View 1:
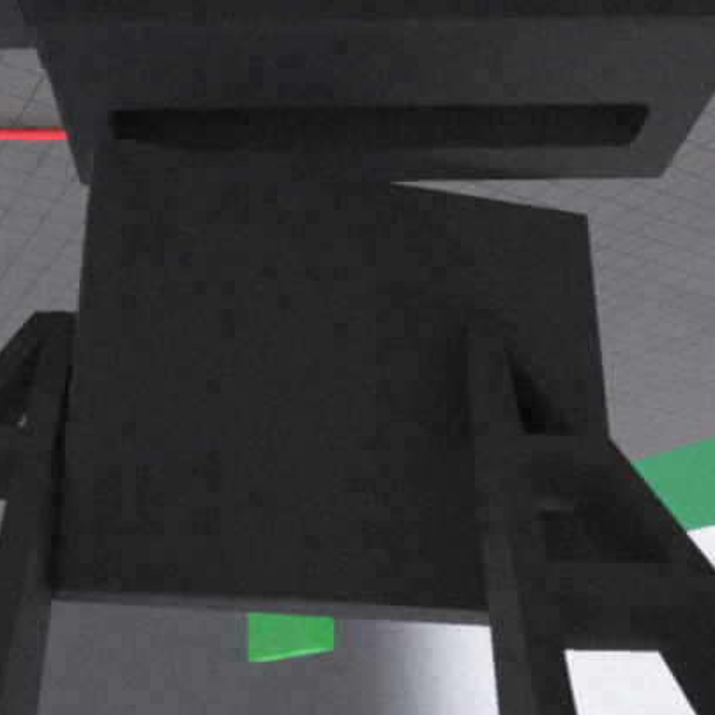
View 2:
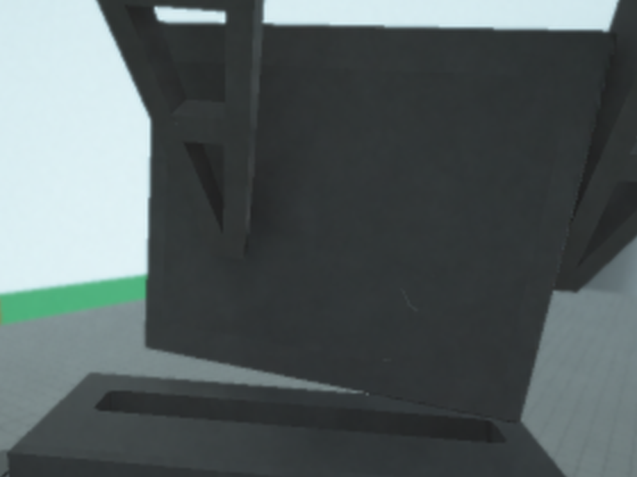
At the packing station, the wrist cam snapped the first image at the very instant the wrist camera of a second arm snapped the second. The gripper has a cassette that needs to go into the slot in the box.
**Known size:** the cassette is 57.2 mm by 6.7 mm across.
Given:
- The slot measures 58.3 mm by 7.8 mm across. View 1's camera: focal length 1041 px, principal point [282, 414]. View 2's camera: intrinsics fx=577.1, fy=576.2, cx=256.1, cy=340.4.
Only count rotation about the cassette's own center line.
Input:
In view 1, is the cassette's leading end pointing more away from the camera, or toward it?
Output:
away
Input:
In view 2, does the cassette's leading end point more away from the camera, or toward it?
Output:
away
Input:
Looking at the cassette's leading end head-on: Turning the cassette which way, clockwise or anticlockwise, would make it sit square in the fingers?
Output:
clockwise
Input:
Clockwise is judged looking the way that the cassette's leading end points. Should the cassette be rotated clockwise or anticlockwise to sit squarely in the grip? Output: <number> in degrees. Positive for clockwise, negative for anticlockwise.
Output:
-14
